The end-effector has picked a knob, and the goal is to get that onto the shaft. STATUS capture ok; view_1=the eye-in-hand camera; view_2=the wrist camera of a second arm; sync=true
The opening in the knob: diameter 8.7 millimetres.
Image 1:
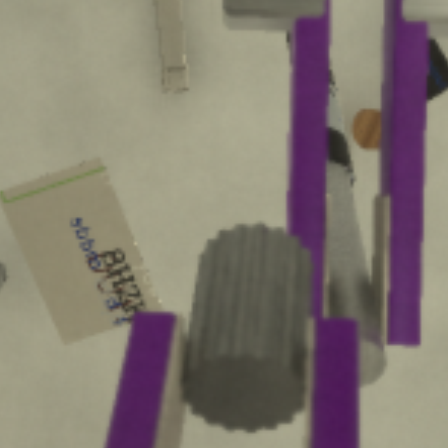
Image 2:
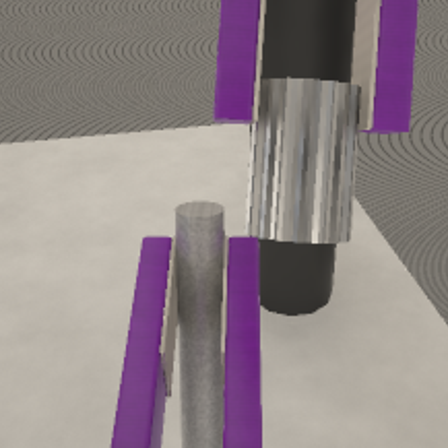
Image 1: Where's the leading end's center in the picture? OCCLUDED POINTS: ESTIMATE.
(256, 264)

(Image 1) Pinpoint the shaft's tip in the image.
(358, 364)

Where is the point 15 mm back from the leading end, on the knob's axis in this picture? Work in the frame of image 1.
(248, 349)

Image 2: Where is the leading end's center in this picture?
(297, 235)

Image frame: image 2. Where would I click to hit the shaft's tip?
(199, 208)

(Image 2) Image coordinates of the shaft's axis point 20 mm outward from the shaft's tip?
(197, 92)

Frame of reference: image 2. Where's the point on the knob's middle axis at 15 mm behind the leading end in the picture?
(304, 132)

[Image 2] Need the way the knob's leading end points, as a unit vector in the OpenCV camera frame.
[-0.07, 1.00, 0.01]

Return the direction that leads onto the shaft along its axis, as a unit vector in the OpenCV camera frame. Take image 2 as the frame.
[0.00, 0.97, 0.25]

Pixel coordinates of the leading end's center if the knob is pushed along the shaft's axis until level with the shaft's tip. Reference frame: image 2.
(297, 249)

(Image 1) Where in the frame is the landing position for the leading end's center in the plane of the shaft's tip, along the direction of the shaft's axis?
(256, 256)

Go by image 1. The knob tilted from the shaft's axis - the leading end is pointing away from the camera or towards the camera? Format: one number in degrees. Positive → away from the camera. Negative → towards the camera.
-13

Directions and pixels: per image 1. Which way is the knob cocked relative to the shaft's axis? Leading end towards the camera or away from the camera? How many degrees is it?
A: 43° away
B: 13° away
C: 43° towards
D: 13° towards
D

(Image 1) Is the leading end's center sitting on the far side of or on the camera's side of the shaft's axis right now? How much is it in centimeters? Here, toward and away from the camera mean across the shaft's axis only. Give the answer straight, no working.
2.00 cm to the camera's side

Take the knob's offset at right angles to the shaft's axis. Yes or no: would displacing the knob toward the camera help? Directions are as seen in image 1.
No

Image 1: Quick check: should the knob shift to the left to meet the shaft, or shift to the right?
It should shift to the right.

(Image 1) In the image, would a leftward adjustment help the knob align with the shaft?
No

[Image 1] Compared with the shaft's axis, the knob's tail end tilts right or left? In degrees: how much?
6° left

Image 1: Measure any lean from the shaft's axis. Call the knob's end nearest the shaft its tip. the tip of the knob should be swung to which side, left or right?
left
